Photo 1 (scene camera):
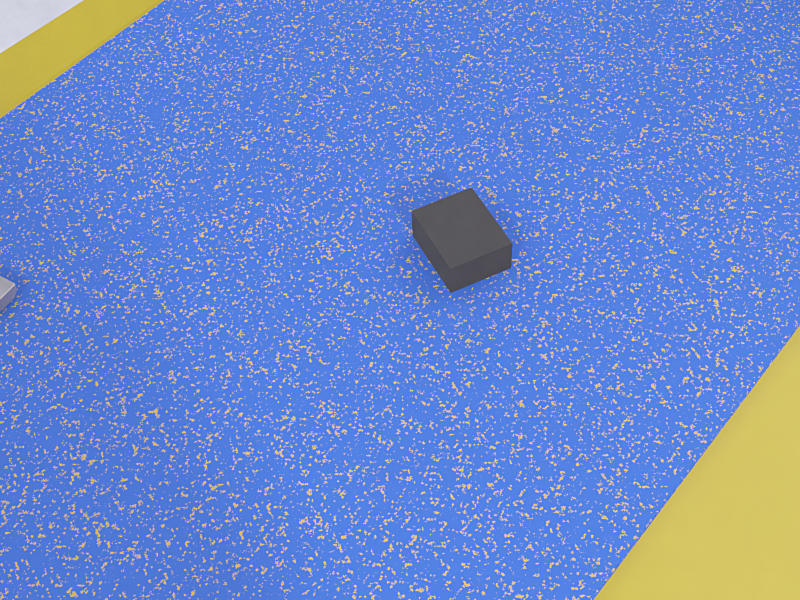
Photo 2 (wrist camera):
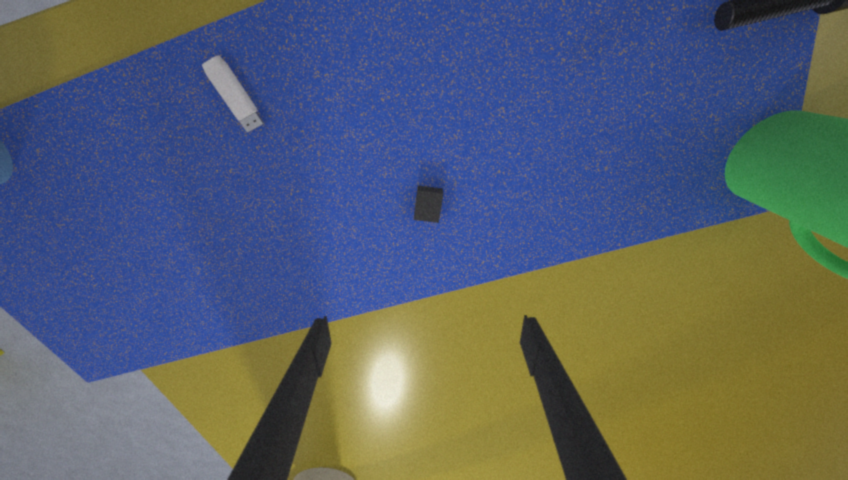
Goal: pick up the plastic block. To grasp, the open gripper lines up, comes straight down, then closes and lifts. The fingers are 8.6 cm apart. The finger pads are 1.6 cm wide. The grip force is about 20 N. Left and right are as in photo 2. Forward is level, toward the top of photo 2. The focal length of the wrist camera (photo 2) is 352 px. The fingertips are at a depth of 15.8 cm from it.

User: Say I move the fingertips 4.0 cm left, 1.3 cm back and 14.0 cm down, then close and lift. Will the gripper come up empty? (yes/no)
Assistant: yes

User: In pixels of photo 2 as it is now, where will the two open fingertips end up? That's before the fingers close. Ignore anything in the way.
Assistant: (323, 220) and (428, 219)

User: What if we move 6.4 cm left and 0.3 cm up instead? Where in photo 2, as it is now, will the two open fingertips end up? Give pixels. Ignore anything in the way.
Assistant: (181, 335) and (376, 334)

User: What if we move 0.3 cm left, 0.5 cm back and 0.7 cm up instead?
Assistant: (319, 350) and (516, 349)

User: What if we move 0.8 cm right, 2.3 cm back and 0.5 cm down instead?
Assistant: (353, 357) and (529, 357)

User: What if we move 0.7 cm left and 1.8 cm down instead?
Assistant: (324, 304) and (499, 303)
